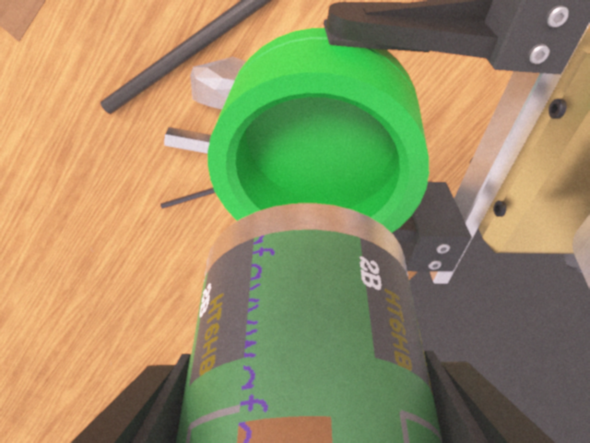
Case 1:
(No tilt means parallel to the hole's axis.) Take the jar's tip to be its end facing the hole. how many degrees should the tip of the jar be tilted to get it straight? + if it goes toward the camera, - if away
-3°
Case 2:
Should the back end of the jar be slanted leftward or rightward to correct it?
It should be slanted leftward.
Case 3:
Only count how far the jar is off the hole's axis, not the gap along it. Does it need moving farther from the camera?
Yes.
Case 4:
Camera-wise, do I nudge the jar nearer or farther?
farther
